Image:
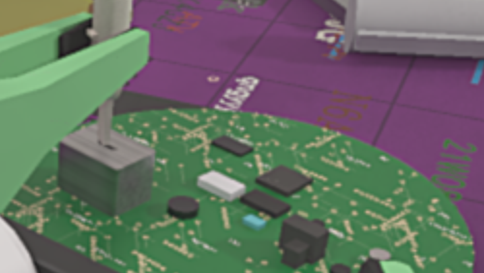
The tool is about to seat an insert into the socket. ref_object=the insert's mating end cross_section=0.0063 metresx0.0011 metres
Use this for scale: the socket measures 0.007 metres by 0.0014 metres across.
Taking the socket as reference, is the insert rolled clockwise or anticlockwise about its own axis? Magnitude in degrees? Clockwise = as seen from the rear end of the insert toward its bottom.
Can't tell exactly from this view: somewhere between 52° clockwise and 18° clockwise. A closer look or another angle would help.
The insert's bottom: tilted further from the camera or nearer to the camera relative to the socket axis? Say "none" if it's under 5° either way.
none
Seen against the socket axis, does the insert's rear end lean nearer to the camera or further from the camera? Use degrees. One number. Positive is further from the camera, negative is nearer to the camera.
1
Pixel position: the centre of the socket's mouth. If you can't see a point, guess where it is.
(106, 145)
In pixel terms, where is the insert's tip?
(102, 141)
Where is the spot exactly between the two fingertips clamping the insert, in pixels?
(118, 35)
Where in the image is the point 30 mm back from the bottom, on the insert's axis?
(111, 19)
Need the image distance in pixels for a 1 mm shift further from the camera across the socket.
2.0
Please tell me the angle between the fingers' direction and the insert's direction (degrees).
95°
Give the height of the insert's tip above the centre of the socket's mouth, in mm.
2 mm
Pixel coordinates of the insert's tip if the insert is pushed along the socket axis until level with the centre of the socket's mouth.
(101, 147)
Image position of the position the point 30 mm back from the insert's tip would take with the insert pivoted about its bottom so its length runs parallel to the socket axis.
(110, 20)
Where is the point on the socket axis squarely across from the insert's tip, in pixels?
(107, 139)
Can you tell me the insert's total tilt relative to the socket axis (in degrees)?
1°
